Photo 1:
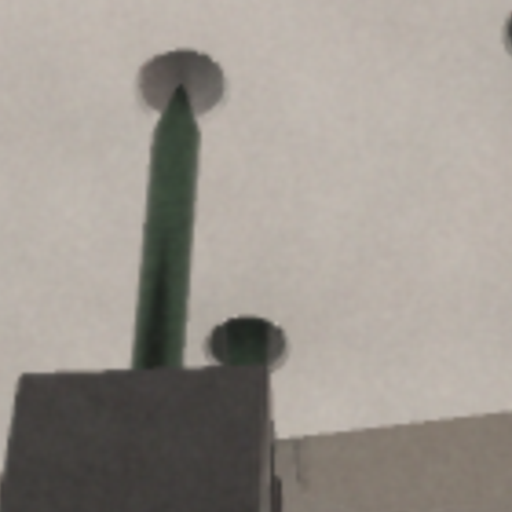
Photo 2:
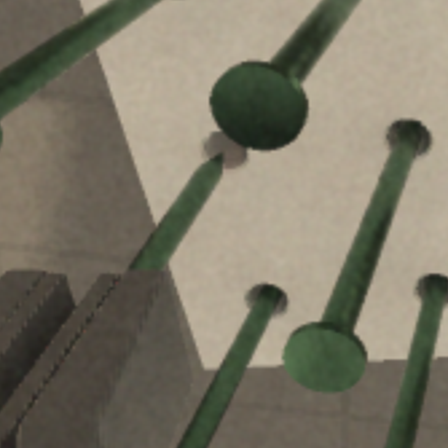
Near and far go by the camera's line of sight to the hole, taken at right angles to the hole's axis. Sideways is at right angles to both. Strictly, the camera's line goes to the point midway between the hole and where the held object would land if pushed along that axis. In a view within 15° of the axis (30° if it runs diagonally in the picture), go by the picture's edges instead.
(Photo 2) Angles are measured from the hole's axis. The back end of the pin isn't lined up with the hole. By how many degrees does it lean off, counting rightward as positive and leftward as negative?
+3°

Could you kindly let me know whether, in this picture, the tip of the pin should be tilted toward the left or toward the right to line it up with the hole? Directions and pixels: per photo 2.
The tip should be tilted toward the right.
